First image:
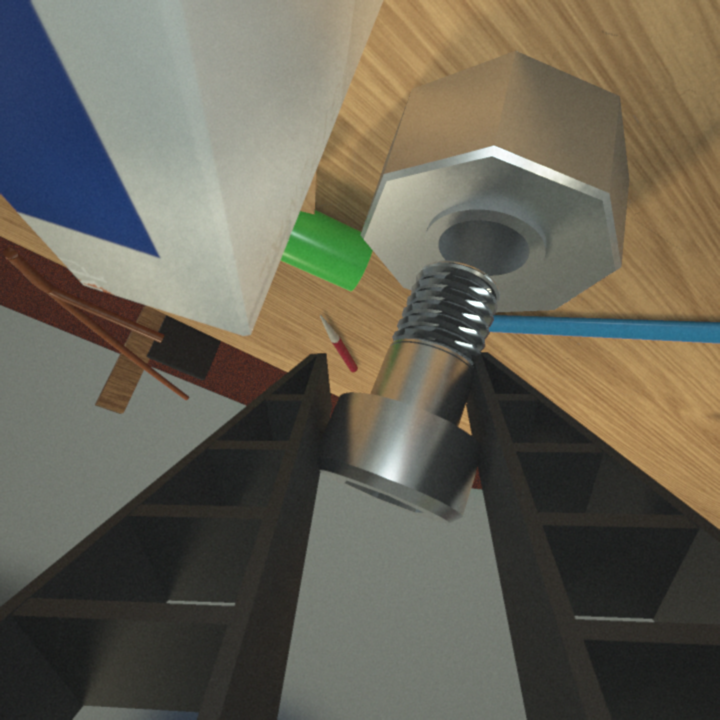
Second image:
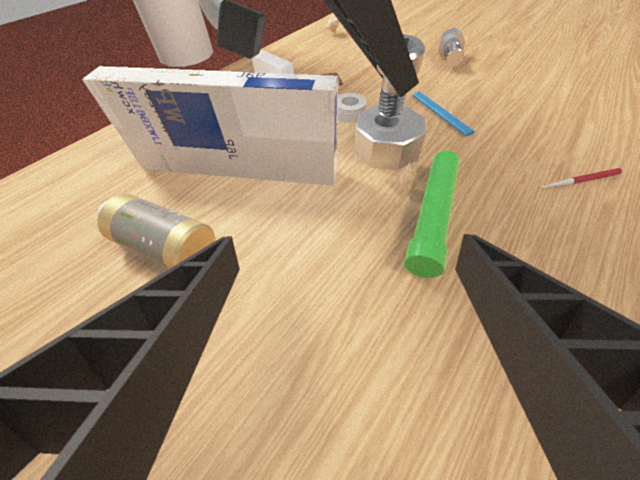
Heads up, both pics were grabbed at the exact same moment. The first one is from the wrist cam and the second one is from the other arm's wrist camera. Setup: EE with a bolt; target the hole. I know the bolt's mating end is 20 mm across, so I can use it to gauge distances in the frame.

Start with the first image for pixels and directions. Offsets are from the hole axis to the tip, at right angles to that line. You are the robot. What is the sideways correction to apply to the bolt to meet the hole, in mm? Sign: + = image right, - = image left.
+3.5 mm

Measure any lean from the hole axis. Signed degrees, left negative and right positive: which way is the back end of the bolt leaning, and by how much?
-6°
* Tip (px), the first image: (458, 285)
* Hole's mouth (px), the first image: (482, 250)
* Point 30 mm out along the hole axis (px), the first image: (457, 364)
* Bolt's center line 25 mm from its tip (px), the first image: (424, 381)
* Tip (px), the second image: (389, 110)
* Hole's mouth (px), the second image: (386, 120)
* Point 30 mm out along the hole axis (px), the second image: (392, 84)
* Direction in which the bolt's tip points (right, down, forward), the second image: [0.03, 0.51, 0.86]
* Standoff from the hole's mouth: 10.7 mm
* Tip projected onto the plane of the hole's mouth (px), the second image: (387, 122)
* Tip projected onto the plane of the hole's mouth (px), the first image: (467, 247)

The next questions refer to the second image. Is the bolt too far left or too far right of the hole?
right

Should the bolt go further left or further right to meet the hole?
left
